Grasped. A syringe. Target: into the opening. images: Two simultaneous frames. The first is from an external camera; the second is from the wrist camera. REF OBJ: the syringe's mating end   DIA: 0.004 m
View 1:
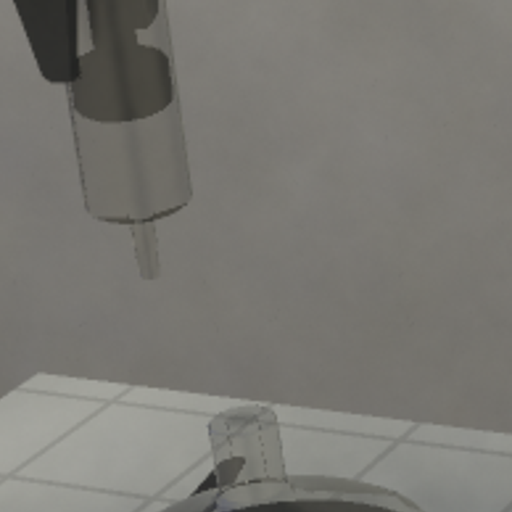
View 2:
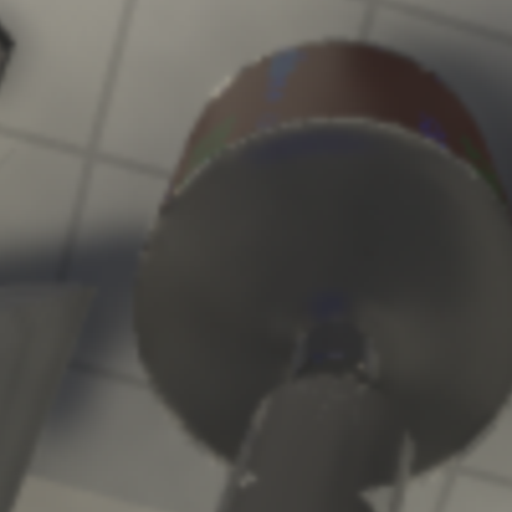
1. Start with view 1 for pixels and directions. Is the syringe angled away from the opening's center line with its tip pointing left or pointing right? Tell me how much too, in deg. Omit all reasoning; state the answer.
left, 1°
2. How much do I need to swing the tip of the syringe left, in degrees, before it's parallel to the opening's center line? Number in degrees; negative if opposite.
-1
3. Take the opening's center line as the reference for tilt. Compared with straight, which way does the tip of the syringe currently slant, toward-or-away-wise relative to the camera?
Away from the camera
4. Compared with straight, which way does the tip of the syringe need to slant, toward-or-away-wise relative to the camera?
Toward the camera
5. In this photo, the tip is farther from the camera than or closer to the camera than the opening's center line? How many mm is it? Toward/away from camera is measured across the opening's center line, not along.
farther, 6 mm
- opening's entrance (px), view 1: (242, 419)
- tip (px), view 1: (150, 274)
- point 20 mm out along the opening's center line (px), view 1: (224, 309)
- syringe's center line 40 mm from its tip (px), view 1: (116, 53)
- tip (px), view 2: (348, 385)
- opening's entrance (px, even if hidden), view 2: (333, 395)
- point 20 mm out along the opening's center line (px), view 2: (332, 462)
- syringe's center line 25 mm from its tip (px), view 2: (314, 501)
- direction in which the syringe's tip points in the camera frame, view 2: [0.17, -0.44, 0.88]
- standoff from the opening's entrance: 26 mm
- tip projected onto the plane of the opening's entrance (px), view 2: (347, 307)
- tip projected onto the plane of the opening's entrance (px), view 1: (174, 415)
